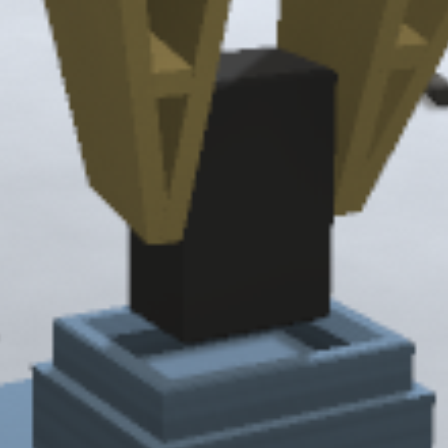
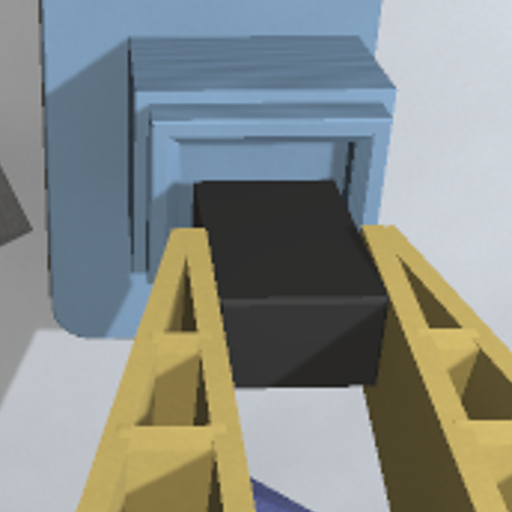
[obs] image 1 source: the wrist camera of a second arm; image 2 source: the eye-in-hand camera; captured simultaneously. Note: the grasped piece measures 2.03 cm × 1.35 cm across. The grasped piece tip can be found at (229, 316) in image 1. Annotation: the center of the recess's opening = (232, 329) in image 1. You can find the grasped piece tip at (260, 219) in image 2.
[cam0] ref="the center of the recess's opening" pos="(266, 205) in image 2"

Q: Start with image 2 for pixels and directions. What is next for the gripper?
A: It's lined up and straight, so guide it straight in.

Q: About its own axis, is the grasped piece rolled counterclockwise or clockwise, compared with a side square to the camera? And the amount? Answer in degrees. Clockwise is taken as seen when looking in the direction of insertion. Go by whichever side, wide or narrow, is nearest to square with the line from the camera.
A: 19° clockwise

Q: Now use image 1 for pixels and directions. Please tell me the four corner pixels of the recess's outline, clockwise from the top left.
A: (102, 322), (281, 290), (363, 335), (178, 371)

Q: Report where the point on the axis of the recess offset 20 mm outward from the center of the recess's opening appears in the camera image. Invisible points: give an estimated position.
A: (234, 169)

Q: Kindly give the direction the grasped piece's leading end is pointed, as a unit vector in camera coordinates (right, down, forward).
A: [-0.04, 0.92, 0.39]

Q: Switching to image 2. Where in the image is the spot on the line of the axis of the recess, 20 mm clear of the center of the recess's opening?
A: (290, 280)

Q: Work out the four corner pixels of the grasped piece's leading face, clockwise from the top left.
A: (197, 183), (328, 181), (320, 253), (194, 255)

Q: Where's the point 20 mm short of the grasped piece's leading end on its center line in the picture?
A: (284, 296)

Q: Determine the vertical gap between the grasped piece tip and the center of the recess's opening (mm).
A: 2

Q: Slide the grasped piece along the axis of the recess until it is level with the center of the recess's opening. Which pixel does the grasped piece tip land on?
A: (257, 211)

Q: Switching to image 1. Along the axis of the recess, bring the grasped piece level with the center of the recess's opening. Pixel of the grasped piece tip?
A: (229, 333)
